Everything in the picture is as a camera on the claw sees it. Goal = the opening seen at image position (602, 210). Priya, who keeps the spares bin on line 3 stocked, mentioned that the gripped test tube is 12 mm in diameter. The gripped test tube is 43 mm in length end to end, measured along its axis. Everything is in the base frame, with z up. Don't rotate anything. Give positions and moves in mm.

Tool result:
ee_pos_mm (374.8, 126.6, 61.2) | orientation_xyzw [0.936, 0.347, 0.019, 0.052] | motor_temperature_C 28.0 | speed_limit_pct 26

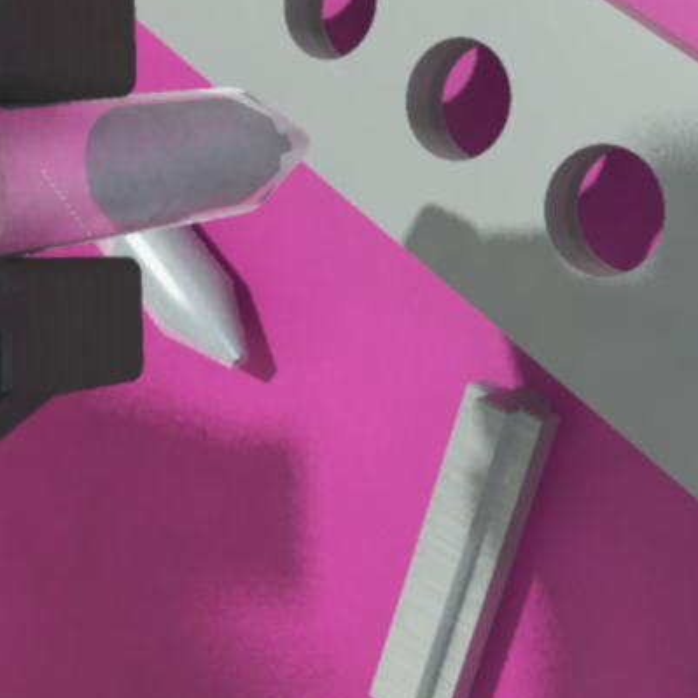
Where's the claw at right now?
(374.8, 126.6, 61.2)

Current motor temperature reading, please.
28.0 C

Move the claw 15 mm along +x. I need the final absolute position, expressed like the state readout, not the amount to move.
(389.8, 126.6, 61.2)

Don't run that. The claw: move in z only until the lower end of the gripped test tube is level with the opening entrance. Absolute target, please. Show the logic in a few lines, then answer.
Now at (374.8, 126.6, 61.2)
Move by (0.0, 0.0, -20.4)
x: 374.8 + 0.0 = 374.8
y: 126.6 + 0.0 = 126.6
z: 61.2 - 20.4 = 40.8
Answer: (374.8, 126.6, 40.8)
